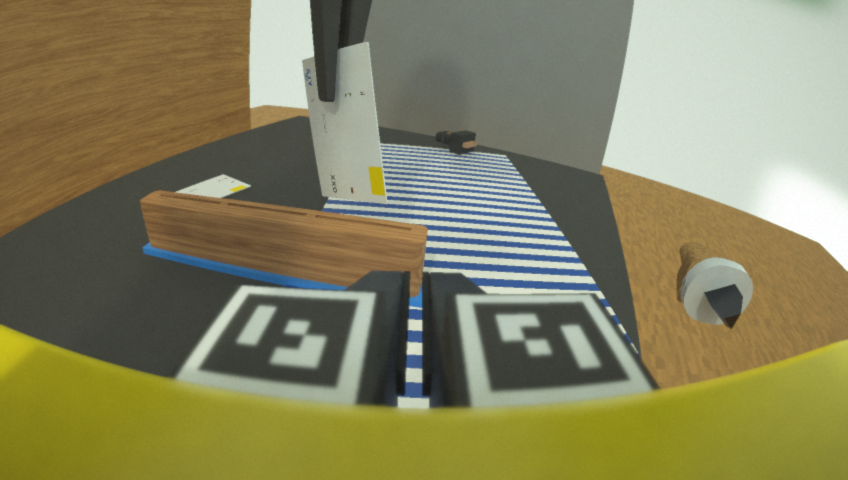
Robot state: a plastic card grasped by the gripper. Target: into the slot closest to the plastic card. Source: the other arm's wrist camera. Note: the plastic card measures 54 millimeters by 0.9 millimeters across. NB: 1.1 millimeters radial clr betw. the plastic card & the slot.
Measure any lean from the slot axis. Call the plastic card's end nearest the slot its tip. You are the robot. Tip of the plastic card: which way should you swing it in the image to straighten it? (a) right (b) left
b

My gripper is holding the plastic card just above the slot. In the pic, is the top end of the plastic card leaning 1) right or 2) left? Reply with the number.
2

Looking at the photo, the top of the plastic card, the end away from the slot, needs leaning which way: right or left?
right

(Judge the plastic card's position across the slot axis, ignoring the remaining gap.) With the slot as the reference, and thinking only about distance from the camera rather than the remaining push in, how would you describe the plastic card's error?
Further from the camera than the target

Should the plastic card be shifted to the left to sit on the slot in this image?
No

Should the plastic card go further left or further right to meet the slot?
right

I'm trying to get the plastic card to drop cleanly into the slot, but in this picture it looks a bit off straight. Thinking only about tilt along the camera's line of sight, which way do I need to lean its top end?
Toward the camera
